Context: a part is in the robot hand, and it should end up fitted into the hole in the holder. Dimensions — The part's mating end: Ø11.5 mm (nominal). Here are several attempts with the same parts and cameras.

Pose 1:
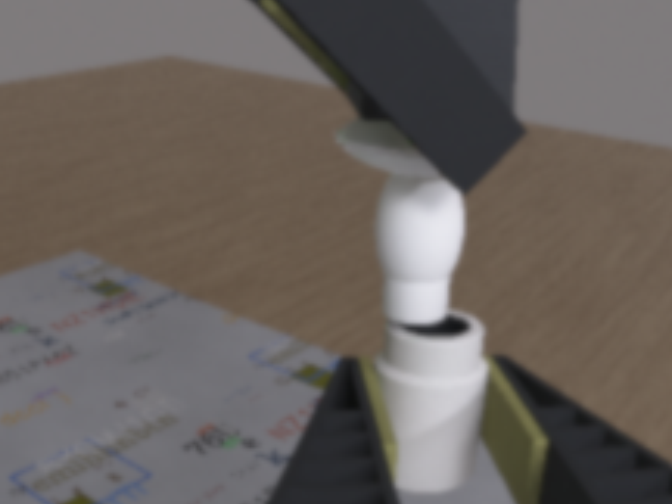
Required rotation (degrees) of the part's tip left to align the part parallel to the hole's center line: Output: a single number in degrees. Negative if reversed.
1
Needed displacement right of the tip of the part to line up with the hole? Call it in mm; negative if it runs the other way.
3.9

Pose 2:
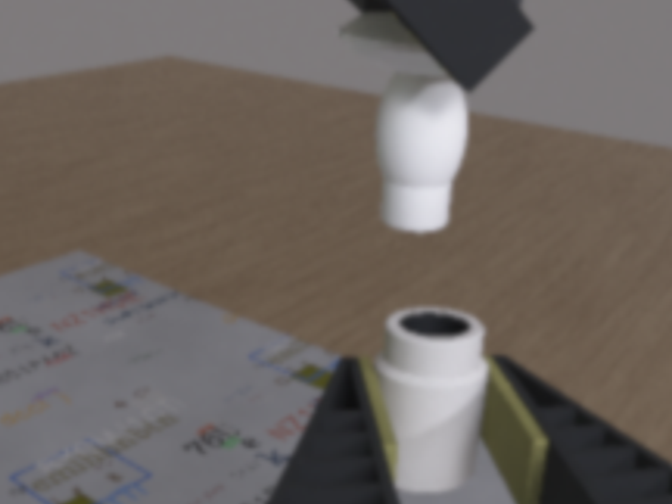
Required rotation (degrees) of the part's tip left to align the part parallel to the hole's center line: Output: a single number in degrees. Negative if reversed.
-1
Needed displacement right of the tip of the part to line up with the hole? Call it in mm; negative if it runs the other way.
5.1

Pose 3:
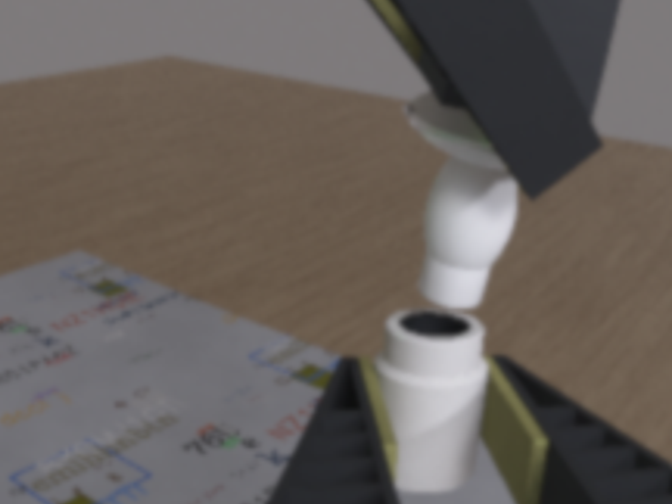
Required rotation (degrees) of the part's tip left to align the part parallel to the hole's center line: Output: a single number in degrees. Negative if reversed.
-9
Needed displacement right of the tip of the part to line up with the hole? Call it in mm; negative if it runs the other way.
-2.0

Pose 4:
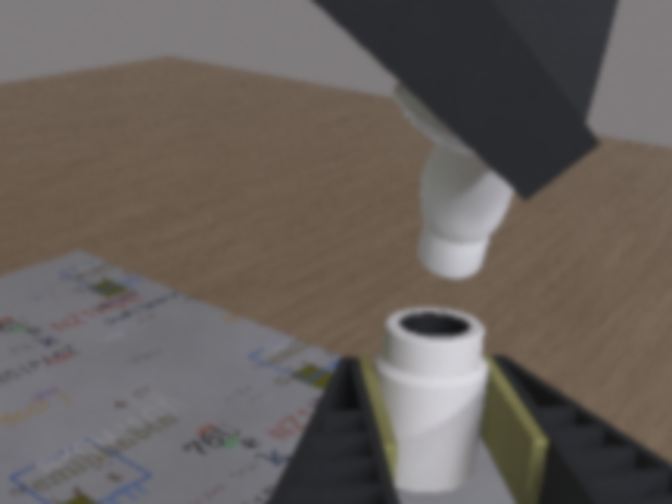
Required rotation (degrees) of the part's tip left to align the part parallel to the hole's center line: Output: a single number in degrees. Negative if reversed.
-8
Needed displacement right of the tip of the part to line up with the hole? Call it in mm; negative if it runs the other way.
-1.5

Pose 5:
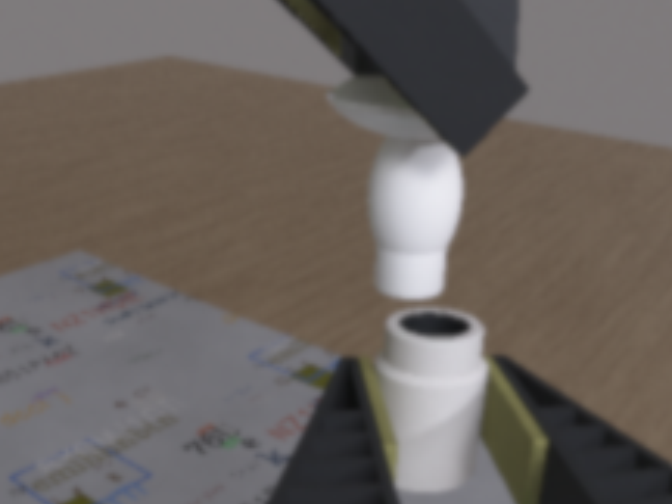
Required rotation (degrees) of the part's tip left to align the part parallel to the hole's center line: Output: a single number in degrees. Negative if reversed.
0
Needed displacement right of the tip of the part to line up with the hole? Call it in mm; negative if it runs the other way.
5.1

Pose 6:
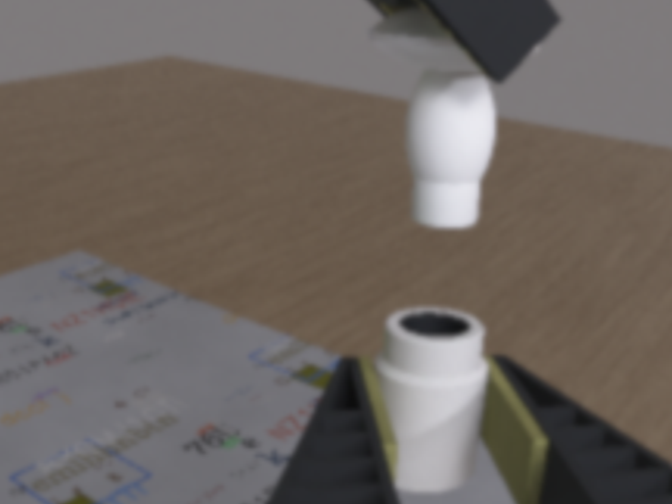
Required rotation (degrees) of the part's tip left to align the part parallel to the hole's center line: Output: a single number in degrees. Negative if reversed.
0
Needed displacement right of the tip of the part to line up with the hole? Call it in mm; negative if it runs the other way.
-0.1

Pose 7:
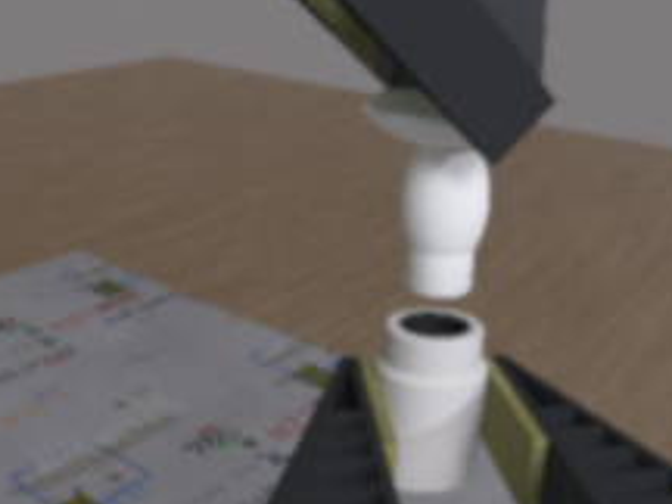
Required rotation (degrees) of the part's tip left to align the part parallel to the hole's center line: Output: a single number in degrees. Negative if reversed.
0
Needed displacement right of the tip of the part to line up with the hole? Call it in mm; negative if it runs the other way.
0.0

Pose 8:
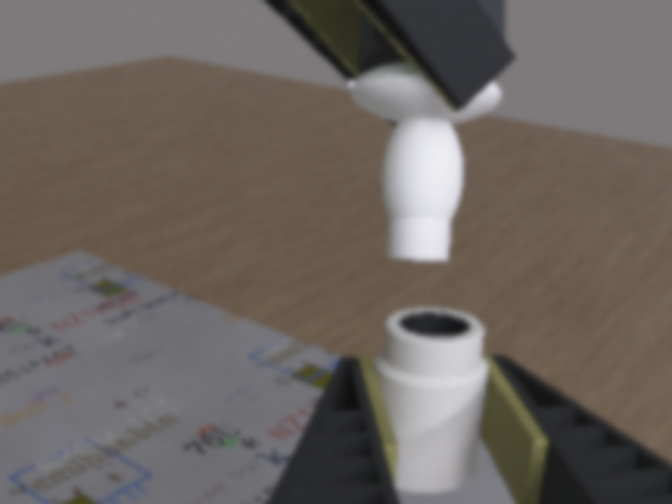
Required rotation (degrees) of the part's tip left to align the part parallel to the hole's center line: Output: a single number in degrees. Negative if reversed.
1
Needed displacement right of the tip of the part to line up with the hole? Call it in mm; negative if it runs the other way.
4.2
